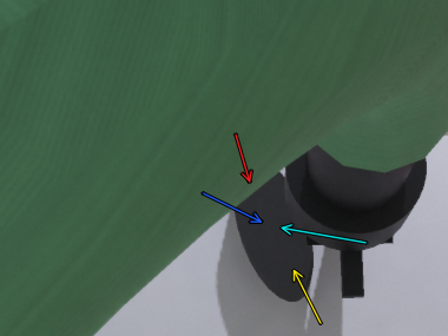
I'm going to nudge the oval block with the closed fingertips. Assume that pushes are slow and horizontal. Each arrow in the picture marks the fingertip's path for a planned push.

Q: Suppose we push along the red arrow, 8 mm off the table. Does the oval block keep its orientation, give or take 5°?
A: Yes
